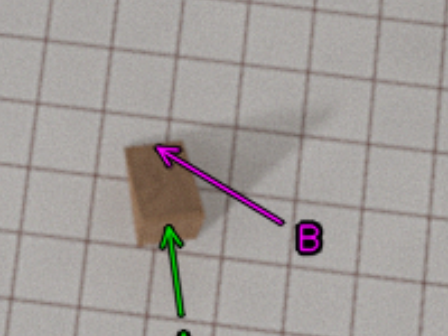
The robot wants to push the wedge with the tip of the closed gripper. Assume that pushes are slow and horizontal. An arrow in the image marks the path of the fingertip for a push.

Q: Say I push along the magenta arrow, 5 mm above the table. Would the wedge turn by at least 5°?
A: Yes

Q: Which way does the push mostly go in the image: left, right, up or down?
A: left

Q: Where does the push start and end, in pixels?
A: From (281, 222) to (158, 148)
